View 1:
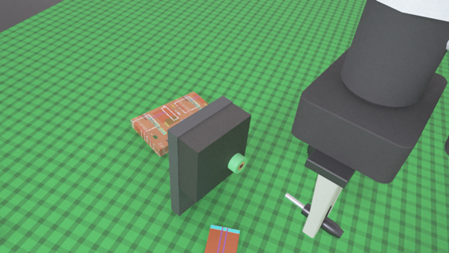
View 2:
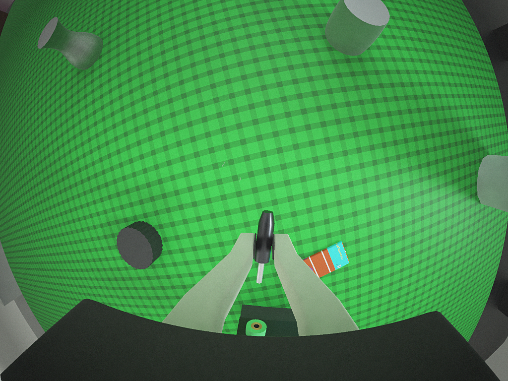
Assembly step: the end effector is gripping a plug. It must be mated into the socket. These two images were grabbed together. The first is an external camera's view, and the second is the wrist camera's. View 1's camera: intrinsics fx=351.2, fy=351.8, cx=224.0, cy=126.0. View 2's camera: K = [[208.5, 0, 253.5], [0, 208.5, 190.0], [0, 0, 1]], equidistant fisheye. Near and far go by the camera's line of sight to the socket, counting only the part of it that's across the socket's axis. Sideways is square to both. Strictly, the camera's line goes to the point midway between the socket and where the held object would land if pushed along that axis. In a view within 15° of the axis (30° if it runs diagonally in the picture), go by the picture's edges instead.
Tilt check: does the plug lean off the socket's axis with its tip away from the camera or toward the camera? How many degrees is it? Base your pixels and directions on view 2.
0 degrees
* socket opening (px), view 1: [241, 166]
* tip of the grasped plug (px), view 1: [285, 194]
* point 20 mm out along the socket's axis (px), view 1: [259, 179]
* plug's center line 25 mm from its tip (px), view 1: [312, 213]
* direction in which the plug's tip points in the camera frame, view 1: [-0.73, -0.50, 0.45]
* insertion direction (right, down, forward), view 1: [-0.73, -0.50, 0.45]
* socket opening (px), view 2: [256, 326]
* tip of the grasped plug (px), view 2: [258, 282]
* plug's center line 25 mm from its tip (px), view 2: [263, 250]
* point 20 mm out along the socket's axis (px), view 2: [259, 308]
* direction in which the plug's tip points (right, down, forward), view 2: [-0.10, 0.98, 0.16]
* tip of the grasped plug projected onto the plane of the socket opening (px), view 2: [252, 326]
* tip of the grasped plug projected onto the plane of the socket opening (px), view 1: [243, 163]
